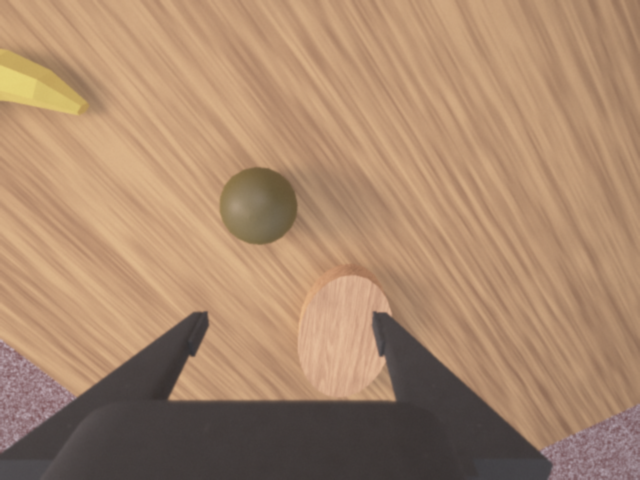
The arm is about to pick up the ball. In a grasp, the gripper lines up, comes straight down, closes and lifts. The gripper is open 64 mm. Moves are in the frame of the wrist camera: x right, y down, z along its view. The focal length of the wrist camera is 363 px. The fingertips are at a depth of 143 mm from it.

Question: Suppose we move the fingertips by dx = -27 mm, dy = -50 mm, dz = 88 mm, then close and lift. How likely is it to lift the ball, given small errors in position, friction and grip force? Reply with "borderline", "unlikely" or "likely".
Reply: borderline
